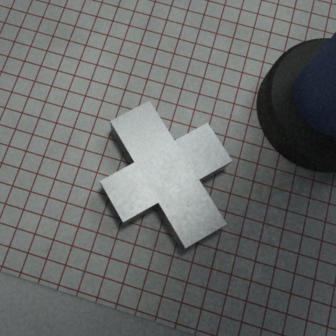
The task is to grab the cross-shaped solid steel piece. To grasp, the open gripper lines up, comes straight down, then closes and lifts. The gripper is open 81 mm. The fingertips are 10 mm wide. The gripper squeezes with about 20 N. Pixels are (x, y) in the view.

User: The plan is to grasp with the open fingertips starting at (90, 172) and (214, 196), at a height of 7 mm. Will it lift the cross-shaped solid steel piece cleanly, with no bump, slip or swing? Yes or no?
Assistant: Yes
